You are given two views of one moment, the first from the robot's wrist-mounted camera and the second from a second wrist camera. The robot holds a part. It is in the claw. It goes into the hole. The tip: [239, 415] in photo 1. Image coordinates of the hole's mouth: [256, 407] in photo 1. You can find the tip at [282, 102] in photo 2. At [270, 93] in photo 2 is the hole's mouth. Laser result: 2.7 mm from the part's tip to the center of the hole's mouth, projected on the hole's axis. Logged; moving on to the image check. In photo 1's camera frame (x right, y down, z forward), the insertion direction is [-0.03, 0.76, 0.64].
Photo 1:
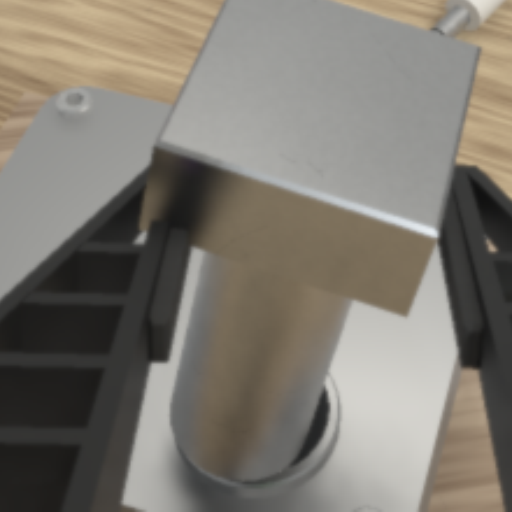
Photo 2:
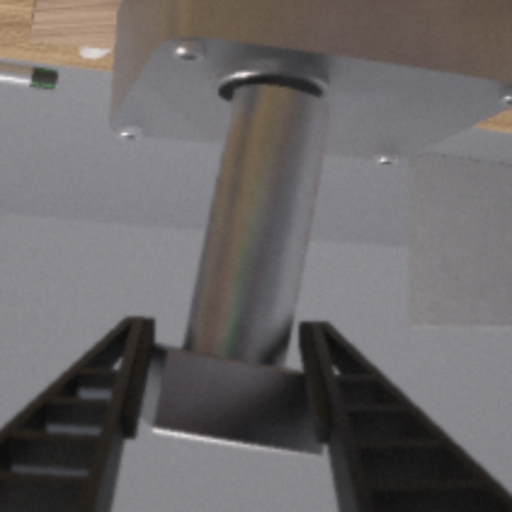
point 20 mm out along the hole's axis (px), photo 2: [268, 194]
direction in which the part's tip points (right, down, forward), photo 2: [0.19, -0.96, 0.18]

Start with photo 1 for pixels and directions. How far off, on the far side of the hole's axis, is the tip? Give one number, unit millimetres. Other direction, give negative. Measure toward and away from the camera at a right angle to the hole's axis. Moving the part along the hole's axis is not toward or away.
-2.7

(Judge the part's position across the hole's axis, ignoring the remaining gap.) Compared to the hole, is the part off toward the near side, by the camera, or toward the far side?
Toward the near side, 2.7 mm.
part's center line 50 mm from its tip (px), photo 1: [307, 170]
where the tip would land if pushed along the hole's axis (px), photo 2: [282, 88]
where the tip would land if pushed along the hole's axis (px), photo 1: [239, 426]

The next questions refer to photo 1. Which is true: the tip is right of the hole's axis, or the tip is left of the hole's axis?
left

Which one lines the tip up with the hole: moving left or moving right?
right

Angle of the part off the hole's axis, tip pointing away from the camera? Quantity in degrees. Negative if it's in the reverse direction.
-1

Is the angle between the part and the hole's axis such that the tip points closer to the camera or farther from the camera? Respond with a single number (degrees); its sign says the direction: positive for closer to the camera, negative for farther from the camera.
1

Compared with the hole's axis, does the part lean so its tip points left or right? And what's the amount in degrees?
left, 10 deg

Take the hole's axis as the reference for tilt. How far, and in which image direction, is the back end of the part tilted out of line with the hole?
10° to the right
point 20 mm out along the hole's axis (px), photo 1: [256, 322]
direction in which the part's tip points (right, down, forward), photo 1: [-0.20, 0.76, 0.62]
